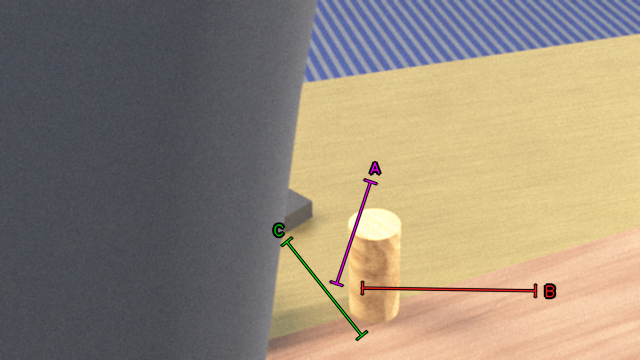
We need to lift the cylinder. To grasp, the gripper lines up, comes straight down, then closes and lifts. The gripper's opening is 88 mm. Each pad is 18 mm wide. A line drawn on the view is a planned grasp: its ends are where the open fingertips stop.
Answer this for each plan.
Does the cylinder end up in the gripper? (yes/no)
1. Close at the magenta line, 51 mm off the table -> yes
